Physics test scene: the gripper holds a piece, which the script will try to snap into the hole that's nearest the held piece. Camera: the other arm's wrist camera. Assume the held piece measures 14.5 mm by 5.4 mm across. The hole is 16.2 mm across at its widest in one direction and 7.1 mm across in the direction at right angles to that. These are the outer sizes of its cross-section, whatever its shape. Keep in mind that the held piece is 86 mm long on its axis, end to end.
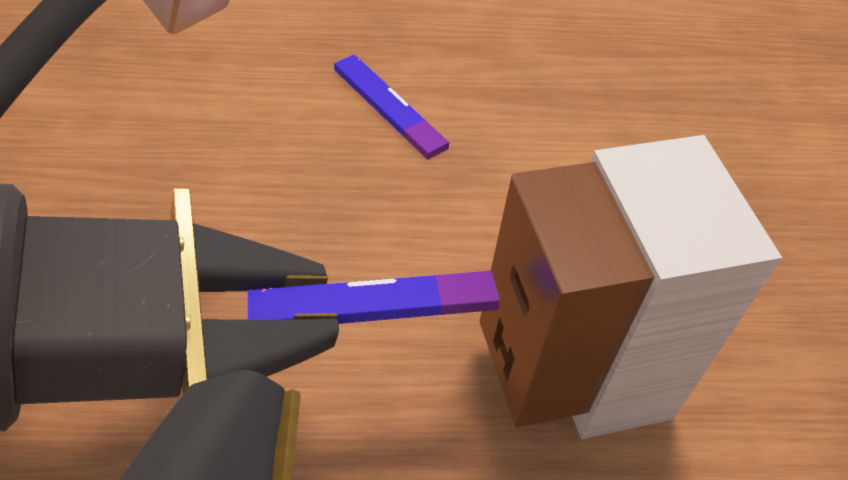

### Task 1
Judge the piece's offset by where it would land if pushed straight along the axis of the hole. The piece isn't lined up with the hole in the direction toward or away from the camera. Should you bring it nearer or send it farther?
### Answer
Nearer
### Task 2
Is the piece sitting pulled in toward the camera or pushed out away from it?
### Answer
Pushed out away from the camera, 3.1 mm.
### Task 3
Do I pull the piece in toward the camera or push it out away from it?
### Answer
Pull it in toward the camera, 3.1 mm.
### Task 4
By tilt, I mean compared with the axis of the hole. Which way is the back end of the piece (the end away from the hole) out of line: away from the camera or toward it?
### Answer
Away from the camera
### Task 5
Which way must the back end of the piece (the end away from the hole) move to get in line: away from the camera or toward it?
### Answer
Toward it
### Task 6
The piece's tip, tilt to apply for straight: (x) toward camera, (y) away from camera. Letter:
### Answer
y
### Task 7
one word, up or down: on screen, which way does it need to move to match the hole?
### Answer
down
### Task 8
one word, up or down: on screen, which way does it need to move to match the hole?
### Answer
down
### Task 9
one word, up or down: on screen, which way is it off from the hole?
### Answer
up
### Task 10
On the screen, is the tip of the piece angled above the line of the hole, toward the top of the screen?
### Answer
No
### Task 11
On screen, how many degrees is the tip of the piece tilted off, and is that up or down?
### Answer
5°, down
